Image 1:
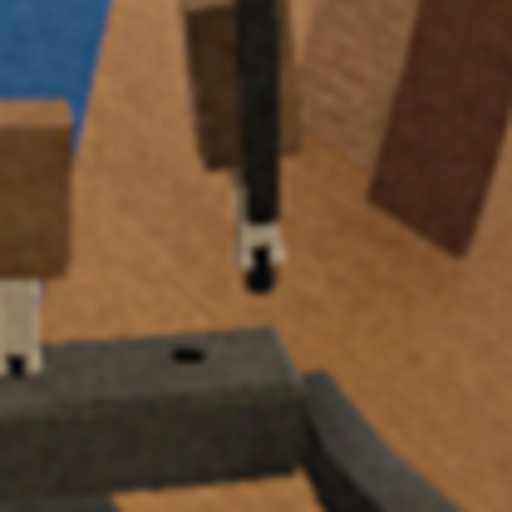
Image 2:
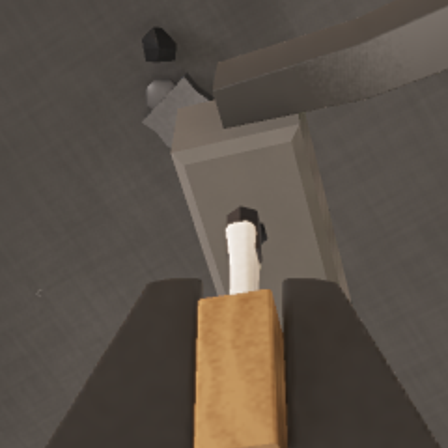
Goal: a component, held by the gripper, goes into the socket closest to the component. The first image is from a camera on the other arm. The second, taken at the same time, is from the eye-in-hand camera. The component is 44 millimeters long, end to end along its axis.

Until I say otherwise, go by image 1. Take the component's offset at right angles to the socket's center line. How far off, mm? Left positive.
-9.4 mm
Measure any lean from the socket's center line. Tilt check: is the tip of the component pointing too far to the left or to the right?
right
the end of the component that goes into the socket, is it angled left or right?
right
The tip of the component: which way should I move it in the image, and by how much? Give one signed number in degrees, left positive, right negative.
9°
